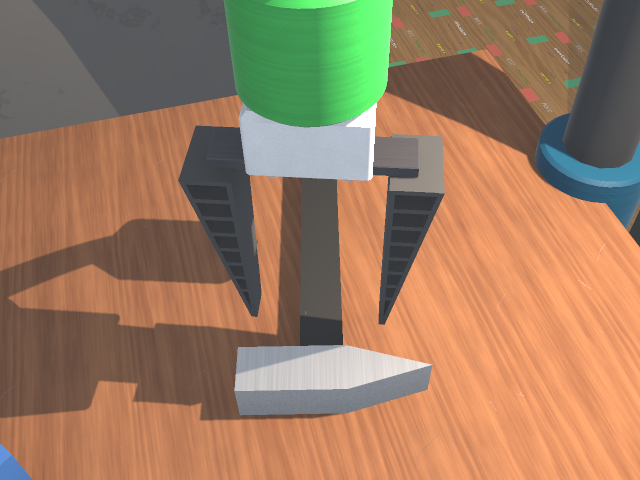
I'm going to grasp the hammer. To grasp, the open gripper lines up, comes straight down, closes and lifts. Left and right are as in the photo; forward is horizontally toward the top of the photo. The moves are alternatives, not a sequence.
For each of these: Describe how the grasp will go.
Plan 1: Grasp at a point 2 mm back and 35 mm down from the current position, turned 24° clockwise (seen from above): A finger hits the hammer on the way in.
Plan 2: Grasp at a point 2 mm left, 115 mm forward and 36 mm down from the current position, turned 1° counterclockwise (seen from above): It swings in the fingers, since they grip too far from its center of mass.
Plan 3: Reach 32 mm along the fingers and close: It's held firmly, and lifts cleanly.
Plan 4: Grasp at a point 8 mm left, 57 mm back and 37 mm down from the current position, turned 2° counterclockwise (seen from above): A finger hits the hammer on the way in.
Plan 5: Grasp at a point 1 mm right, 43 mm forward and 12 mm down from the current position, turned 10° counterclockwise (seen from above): The fingers miss it, and close on air.
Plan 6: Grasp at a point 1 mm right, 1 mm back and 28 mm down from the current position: It's held firmly, and lifts cleanly.
